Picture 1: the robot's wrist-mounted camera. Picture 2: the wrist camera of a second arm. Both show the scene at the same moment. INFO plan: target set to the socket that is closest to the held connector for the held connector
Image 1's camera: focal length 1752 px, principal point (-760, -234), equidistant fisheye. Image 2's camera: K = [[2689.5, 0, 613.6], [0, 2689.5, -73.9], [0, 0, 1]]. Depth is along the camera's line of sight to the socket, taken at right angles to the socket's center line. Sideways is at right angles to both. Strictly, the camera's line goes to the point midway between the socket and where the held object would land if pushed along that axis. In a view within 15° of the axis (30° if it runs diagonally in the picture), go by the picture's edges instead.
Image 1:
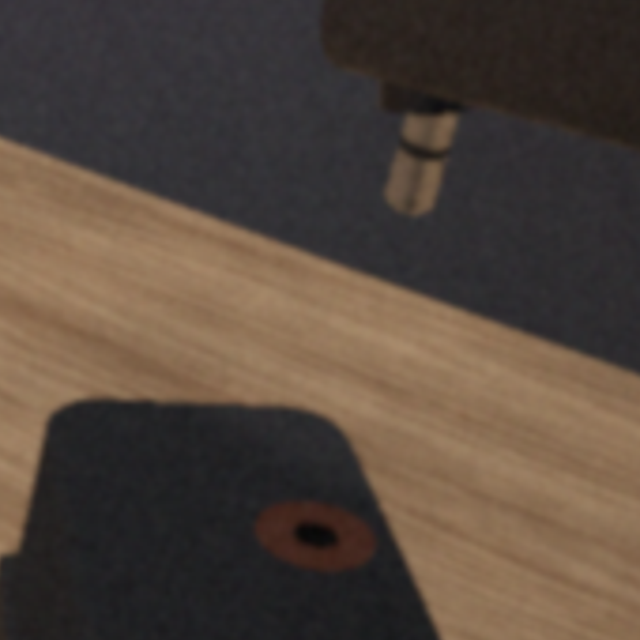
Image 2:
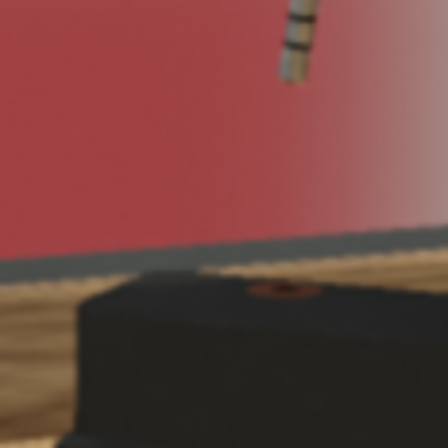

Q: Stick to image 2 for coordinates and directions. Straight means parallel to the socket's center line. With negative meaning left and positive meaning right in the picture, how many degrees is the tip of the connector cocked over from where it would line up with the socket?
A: -8°
